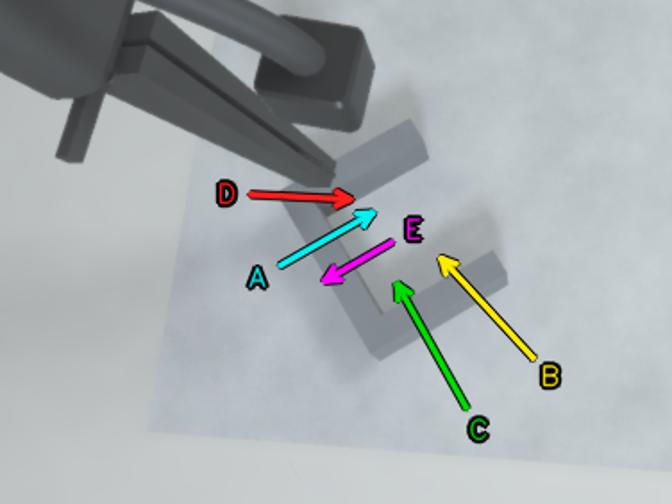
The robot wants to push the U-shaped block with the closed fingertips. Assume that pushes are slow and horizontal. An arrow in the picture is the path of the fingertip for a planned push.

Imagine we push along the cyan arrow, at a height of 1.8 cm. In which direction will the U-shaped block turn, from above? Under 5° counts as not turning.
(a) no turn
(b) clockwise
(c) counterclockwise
b
